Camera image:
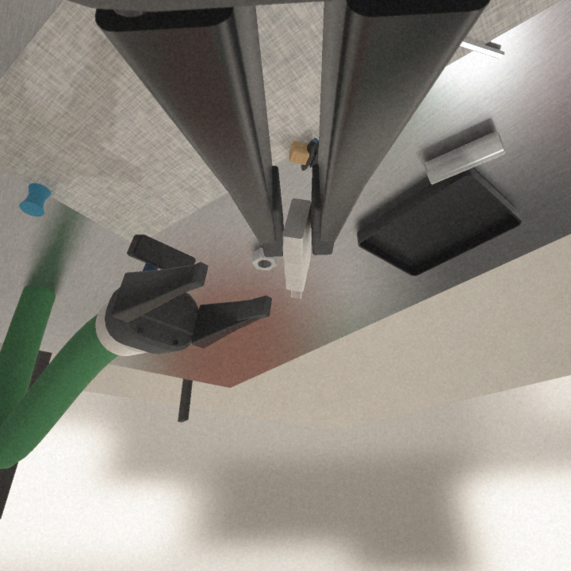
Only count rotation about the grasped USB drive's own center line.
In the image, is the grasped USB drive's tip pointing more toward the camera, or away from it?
away
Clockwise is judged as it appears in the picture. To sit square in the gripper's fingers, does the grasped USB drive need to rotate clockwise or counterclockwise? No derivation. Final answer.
counterclockwise
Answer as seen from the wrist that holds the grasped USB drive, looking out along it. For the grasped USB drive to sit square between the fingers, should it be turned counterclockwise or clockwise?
counterclockwise
